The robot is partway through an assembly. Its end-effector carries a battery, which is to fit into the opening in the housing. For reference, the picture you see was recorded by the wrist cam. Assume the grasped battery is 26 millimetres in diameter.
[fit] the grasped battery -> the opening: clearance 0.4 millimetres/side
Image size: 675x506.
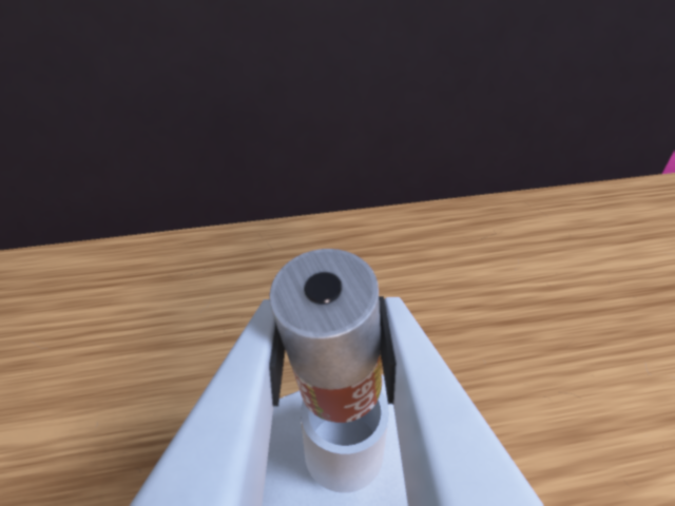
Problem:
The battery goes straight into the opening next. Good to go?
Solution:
Not yet. Swing the battery's top 5° right and 7° away from the camera, pivoting on its bottom. Shift the battery 0.14 cm right and 0.74 cm away from the camera. Then guide it straight in.
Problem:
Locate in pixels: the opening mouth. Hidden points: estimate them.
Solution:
(344, 410)
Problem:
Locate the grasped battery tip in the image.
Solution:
(340, 382)
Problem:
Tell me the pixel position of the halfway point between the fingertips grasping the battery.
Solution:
(331, 315)
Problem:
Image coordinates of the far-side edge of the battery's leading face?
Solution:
(340, 345)
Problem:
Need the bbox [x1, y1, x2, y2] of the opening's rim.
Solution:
[308, 378, 380, 445]
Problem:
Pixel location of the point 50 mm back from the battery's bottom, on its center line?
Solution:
(323, 289)
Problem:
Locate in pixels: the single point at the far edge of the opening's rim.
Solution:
(344, 378)
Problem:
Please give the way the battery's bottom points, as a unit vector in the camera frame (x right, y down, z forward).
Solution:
[0.09, 0.64, 0.76]
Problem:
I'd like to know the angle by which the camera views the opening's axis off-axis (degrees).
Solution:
29°
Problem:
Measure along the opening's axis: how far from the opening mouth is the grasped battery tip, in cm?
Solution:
3.01 cm
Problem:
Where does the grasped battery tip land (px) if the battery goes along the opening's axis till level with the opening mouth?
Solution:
(340, 429)
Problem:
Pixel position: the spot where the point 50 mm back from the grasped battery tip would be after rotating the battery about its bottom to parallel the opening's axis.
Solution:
(341, 269)
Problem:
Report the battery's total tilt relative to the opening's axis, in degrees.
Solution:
9°
